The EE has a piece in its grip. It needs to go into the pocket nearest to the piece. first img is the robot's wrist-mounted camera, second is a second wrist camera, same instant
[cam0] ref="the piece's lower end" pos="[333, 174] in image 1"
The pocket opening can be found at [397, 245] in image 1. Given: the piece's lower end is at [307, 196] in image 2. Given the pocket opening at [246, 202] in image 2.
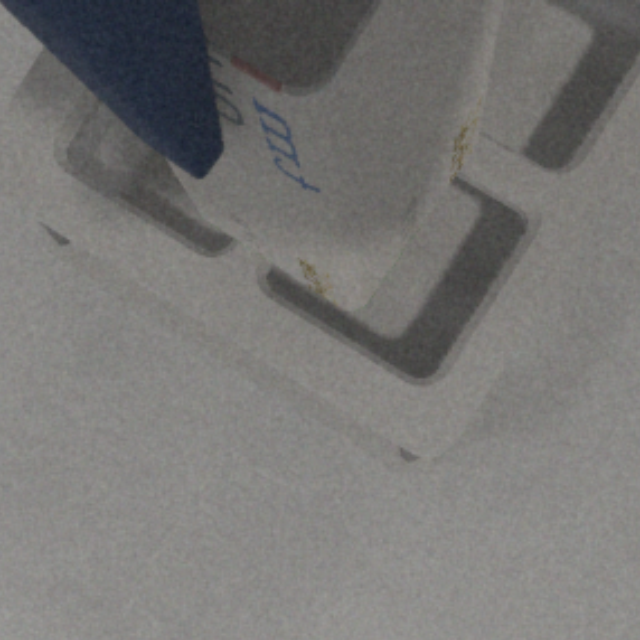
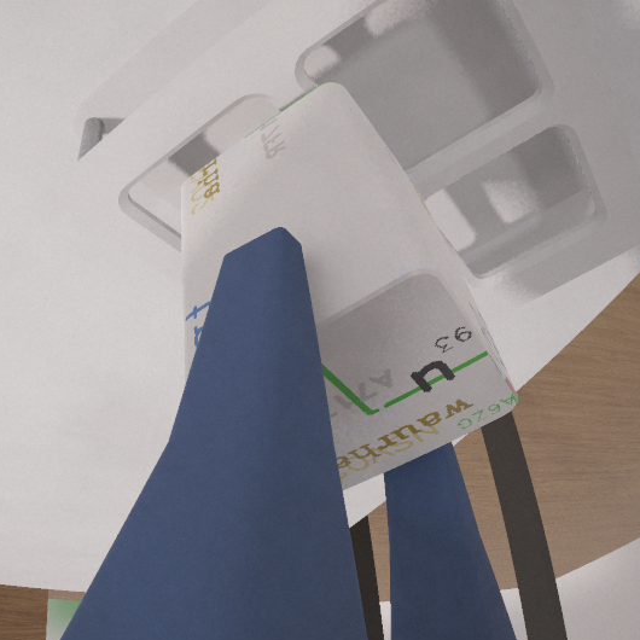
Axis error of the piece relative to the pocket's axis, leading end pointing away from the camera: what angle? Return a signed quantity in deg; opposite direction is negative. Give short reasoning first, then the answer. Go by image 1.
Leading end at [333, 174]
30 mm back along its center line: [304, 30]
If it were straight, that would be at [336, 21]
The difference has a component of 9.2 px toward the camera
At about 7.77 px/mm, that's 9.2 / 7.77 = 1.2 mm
Its tail end leans asin(1.2 / 30) = 2° that way, so its leading end points away from the camera
=> 2

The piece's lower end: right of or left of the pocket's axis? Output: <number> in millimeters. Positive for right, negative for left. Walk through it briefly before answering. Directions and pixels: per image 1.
Leading end at [333, 174], pocket at [397, 245]
Gap along the axis ≈ 9.4 mm
Pushed straight in, it lands at [332, 205]
Its miss has a component of 68.5 px left
Scale that way ≈ 5.2 px/mm
Offset = 68.5 / 5.2 = 13.2 mm
=> -13.2

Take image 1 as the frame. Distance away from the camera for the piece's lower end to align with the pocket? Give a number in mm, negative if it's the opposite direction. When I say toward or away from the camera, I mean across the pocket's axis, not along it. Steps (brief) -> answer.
Image 1: leading end at [333, 174], pocket at [397, 245]
Image 2: leading end at [307, 196], pocket at [246, 202]
Let g be the gap along the axis, d the offset away from image 1's camera, and s the offset to the right in image 1
s ≈ -13.2 mm
In image 1 it looks 8.9 mm out along the axis: 0.48 g + 0.87 d + 0.1 s = 8.9
In image 2 it looks 0.1 mm out along the axis: 0.67 g + 0.36 d + 0.65 s = 0.1
Solving: g = 9.4 mm, d = 6.5 mm
=> -6.5

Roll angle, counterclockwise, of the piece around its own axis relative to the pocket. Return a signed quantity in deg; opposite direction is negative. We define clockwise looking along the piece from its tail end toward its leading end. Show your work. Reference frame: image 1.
Across its leading end, its midline runs from [274, 263] to [394, 82]
Matched to the pocket, that would run from [279, 265] to [389, 79]
So it's rolled about 3° clockwise
=> -3

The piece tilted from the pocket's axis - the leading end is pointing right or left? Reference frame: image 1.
right
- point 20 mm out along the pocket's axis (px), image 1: [412, 179]
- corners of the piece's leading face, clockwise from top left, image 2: [176, 188], [333, 76], [426, 207], [285, 292]
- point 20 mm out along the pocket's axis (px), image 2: [254, 270]
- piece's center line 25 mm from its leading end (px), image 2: [332, 279]
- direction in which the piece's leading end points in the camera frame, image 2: [-0.04, -0.71, 0.70]
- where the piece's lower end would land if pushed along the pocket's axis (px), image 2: [301, 166]
